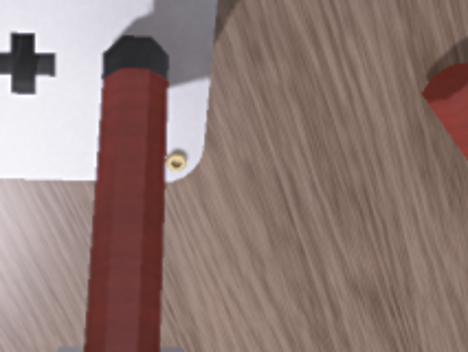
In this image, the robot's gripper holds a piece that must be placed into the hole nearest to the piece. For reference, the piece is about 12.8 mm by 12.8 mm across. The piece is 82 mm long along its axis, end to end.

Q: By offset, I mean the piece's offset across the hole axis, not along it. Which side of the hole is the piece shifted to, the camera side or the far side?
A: The far side, 1.5 mm.
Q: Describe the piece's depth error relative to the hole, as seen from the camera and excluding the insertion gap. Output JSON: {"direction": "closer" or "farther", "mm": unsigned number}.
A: {"direction": "farther", "mm": 1.5}
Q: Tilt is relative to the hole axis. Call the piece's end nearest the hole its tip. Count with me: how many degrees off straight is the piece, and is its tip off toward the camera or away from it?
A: 32 degrees, toward the camera.
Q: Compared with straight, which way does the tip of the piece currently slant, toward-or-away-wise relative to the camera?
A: Toward the camera
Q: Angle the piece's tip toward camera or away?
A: away
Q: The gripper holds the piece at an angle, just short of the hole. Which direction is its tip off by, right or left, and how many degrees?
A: Right, 4 degrees
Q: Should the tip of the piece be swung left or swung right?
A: It should be swung left.
